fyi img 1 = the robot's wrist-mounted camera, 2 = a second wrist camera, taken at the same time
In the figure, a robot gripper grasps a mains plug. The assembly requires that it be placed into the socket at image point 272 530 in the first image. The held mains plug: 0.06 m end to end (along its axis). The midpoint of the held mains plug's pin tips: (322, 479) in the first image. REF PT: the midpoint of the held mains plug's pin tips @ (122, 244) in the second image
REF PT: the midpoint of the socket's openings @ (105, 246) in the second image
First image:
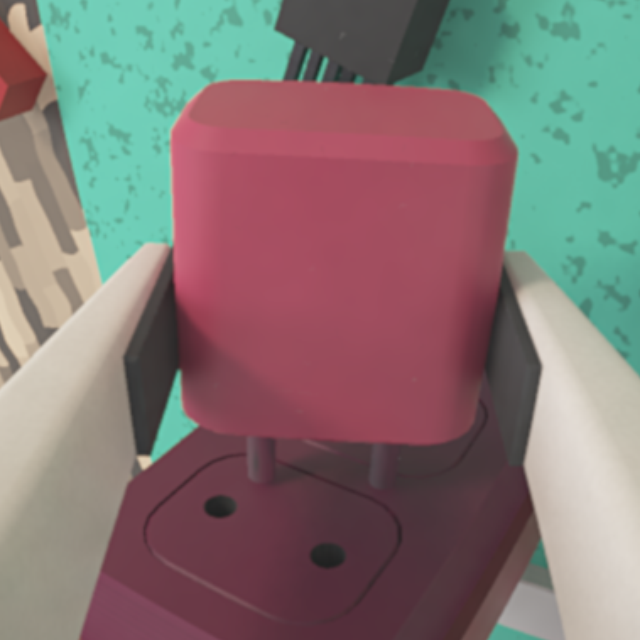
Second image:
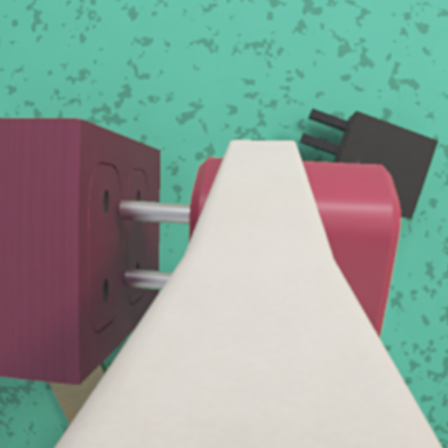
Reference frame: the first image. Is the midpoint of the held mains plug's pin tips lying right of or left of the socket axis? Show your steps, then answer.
Tip at (322, 479), socket at (272, 530)
Gap along the axis ≈ 0.6 mm
Pushed straight in, it lands at (322, 482)
Its miss has a component of 49.8 px right
Scale that way ≈ 6.58 px/mm
Offset = 49.8 / 6.58 = 7.6 mm
=> right
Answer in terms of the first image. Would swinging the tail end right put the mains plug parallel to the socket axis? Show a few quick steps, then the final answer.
Tip at (322, 479)
50 mm back along its center line: (341, 182)
If it were straight, that would be at (327, 179)
The difference has a component of 14.0 px right
At about 7.92 px/mm, that's 14.0 / 7.92 = 1.8 mm
Its tail end leans asin(1.8 / 50) = 2° that way, so its tip points left
=> no
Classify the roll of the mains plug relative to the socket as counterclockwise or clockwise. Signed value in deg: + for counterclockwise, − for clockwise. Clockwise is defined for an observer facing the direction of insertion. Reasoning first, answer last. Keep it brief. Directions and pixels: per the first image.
Across its tip, its midline runs from (248, 475) to (395, 483)
Matched to the socket, that would run from (261, 452) to (387, 507)
So it's rolled about 29° counterclockwise
=> 29
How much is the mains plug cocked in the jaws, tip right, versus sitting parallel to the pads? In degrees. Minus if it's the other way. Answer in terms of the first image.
-2
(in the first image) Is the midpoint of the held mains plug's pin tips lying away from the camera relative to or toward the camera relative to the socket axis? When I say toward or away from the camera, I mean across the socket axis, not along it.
away
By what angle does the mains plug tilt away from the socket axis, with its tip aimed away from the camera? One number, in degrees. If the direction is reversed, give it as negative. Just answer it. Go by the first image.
1
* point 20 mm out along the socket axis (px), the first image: (269, 425)
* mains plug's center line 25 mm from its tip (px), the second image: (230, 252)
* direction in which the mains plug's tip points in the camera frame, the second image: [-1.00, -0.05, 0.05]
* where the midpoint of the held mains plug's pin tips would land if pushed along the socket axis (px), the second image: (119, 244)
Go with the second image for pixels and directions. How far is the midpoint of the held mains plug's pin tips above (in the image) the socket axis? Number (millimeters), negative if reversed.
0.5
